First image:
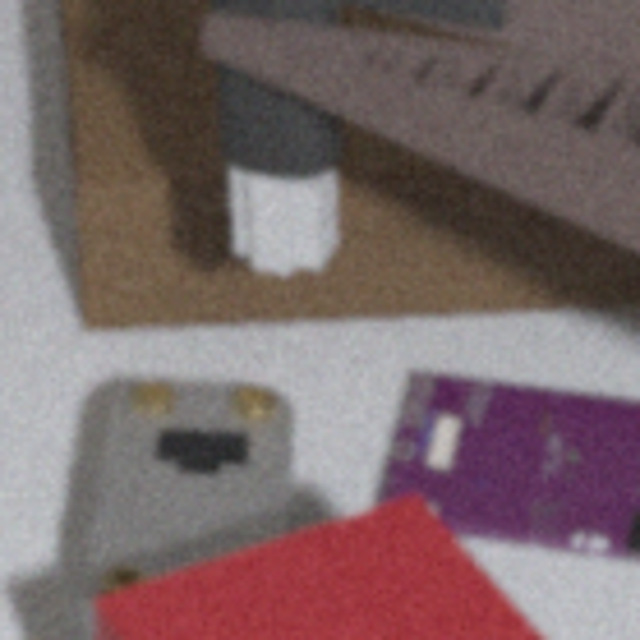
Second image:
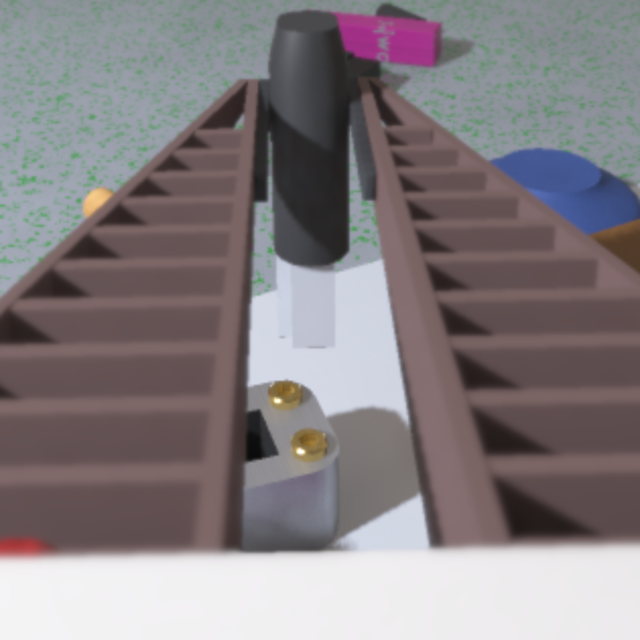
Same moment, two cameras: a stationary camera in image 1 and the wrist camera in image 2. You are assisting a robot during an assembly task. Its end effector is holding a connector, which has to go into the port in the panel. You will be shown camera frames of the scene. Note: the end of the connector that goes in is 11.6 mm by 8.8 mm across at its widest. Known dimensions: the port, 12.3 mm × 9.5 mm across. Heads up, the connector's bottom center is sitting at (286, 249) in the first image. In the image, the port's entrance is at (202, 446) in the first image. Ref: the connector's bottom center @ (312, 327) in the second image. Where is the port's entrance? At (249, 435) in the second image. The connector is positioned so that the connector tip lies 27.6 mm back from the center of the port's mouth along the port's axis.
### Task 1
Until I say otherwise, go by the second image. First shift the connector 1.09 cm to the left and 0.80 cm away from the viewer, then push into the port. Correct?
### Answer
Not yet. Swing the connector's top 2 degrees toward the viewer, pivoting on its bottom. Turn it 17 degrees anticlockwise, as seen from its top. Then make that move, and slide it straight in.
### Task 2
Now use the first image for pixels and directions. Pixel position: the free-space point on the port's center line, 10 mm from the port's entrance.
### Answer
(201, 388)
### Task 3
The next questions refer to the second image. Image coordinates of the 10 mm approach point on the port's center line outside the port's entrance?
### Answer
(248, 388)
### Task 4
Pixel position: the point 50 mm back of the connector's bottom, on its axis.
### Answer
(307, 27)
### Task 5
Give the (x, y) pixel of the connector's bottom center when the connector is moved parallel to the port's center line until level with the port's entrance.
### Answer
(313, 467)
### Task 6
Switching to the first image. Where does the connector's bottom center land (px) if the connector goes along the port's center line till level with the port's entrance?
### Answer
(286, 412)
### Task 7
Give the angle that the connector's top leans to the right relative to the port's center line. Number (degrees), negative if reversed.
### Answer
-3
